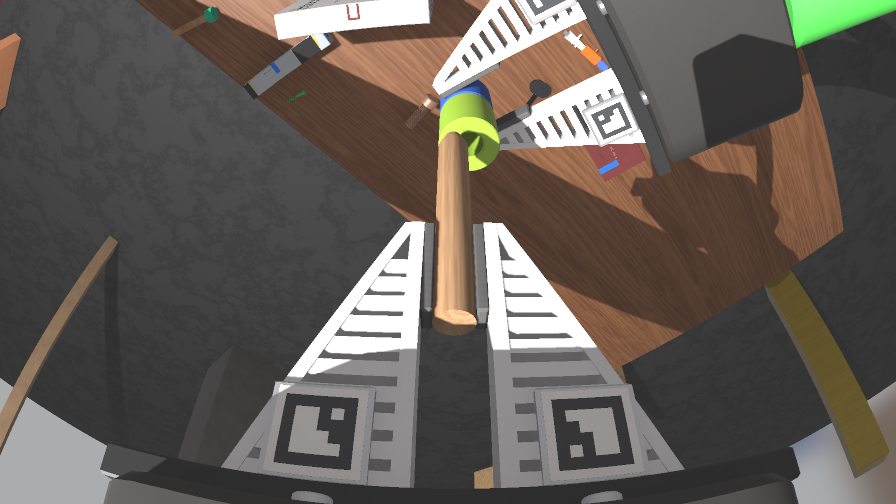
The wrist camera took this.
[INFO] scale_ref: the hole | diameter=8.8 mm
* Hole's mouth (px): [469, 145]
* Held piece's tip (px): [453, 138]
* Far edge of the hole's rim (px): [469, 157]
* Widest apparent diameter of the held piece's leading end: 17 px
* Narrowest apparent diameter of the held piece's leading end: 14 px
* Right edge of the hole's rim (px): [483, 144]
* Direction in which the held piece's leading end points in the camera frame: [0.01, -0.71, 0.70]
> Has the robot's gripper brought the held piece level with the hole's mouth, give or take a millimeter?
No
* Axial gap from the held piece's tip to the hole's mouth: 7.1 mm
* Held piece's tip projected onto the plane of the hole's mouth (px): [453, 128]
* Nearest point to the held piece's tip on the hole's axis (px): [470, 155]
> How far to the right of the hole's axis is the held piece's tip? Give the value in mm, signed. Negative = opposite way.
-4.9
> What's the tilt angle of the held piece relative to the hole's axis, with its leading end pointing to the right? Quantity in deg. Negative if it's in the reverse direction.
0
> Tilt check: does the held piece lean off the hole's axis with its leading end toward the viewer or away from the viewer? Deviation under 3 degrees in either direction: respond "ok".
Toward
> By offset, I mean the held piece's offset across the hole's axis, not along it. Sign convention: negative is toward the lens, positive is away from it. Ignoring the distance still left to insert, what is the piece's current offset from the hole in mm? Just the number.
-6.3
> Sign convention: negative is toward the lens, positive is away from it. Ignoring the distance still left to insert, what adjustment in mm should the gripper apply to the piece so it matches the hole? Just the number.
6.3
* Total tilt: 5 degrees
